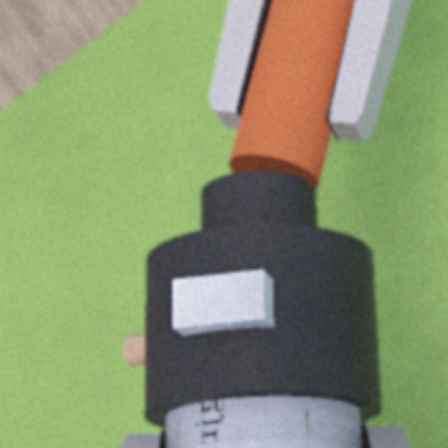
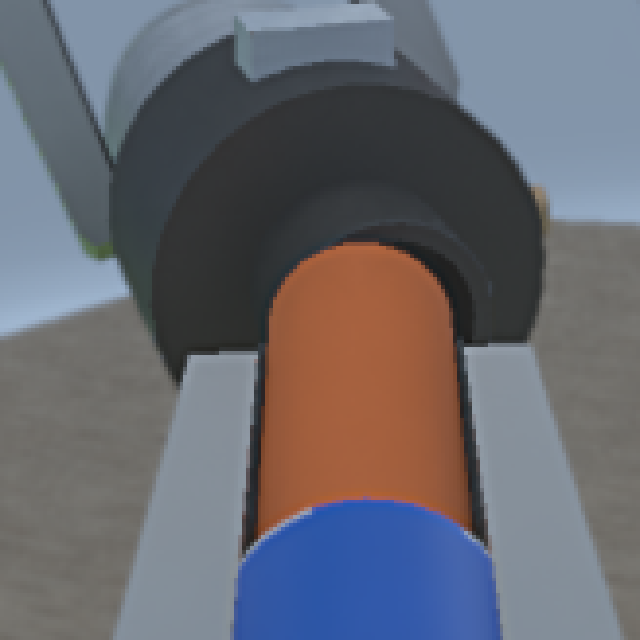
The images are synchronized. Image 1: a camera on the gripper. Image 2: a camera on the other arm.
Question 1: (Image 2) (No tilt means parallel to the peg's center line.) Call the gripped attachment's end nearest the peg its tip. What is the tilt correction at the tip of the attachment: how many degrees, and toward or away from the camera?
4° away from the camera

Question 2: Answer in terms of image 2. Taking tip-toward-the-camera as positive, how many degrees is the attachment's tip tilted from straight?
4 degrees

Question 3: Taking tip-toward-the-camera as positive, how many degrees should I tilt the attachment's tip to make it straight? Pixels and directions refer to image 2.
-4 degrees

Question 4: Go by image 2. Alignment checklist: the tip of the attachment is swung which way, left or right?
right

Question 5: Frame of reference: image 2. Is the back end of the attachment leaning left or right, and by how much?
Left, 14°

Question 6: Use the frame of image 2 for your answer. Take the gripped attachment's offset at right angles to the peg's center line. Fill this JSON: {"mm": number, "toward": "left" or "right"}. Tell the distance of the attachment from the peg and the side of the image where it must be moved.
{"mm": 3, "toward": "left"}

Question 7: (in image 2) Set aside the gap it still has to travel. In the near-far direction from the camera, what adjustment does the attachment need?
Move it nearer the camera.

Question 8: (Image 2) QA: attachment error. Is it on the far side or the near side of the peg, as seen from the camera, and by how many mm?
Far side, 2 mm

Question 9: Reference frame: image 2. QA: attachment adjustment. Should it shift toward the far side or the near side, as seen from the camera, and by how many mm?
Near side, 2 mm
